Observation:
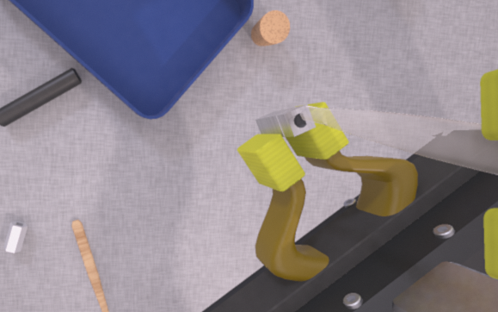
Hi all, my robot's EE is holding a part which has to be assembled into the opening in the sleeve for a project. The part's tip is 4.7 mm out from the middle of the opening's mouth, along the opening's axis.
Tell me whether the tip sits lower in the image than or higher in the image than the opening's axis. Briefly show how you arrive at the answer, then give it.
Tip at [306, 113], opening at [300, 120]
Gap along the axis ≈ 4.7 mm
Pushed straight in, it lands at [297, 114]
Its miss has a component of 6.4 px up in the image
Scale that way ≈ 3.53 px/mm
Offset = 6.4 / 3.53 = 1.8 mm
So: Higher

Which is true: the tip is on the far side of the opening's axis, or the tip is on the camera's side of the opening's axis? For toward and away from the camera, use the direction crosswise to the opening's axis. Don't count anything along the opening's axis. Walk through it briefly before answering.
Tip at [306, 113], opening at [300, 120]
Gap along the axis ≈ 4.7 mm
Pushed straight in, it lands at [297, 114]
Its miss has a component of 2.3 px towards the camera
Scale that way ≈ 3.35 px/mm
Offset = 2.3 / 3.35 = 0.7 mm
So: Camera's side

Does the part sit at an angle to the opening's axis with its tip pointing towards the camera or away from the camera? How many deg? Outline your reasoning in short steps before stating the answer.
Tip at [306, 113]
30 mm back along its center line: [414, 134]
If it were straight, that would be at [389, 99]
The difference has a component of 28.4 px away from the camera
At about 4.87 px/mm, that's 28.4 / 4.87 = 5.8 mm
Its rear end leans asin(5.8 / 30) = 11° that way, so its tip points towards the camera
So: 11° towards

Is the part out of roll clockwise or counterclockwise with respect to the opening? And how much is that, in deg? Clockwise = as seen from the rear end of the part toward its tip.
4° clockwise

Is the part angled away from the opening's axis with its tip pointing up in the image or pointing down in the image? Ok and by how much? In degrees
14° up

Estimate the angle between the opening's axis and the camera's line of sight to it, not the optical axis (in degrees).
28

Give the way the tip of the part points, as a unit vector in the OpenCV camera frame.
[-0.34, -0.28, 0.90]

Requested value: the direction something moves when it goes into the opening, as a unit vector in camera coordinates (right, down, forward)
[-0.11, -0.07, 0.99]
